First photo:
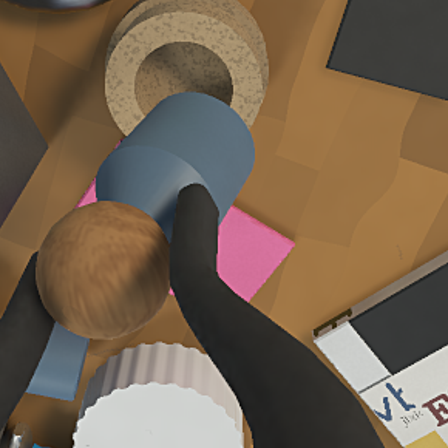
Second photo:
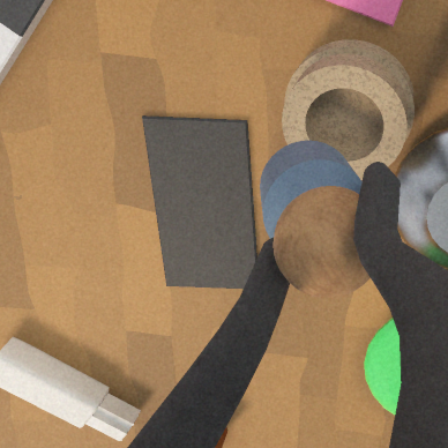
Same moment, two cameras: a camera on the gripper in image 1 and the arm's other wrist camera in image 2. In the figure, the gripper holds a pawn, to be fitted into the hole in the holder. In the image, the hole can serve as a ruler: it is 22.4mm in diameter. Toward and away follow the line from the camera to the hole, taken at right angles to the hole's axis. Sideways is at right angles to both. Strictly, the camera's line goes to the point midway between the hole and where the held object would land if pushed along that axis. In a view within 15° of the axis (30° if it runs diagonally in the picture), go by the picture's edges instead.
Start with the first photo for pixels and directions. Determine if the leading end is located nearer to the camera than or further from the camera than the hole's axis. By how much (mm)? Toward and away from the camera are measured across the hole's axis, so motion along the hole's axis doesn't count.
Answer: nearer, 1.6 mm

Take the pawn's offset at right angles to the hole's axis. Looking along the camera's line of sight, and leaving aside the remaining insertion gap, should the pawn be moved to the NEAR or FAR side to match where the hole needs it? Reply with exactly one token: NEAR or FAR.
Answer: FAR

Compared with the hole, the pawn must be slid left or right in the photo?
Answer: Left

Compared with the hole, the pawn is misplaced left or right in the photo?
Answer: Right

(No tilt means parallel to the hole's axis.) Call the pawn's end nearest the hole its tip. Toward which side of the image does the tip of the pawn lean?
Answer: Right

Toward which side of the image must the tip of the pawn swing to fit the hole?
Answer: Left

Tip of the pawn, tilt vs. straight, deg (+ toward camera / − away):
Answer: 10°

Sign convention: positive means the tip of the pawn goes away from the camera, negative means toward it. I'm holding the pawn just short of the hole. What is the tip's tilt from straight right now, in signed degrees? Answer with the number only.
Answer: -10

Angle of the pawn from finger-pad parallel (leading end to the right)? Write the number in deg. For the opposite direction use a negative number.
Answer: 20

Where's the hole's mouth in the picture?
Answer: (183, 89)

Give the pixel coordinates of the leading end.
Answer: (200, 143)

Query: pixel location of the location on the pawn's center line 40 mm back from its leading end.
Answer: (96, 281)

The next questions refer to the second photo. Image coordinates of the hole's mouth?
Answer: (344, 125)

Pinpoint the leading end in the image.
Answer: (307, 184)

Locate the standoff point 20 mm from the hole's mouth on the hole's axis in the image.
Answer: (335, 154)

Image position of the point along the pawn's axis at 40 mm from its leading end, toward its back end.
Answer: (332, 247)

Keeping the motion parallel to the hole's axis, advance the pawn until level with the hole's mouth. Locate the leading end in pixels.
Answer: (327, 131)

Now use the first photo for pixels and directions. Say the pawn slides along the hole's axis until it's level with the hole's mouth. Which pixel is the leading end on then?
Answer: (206, 86)
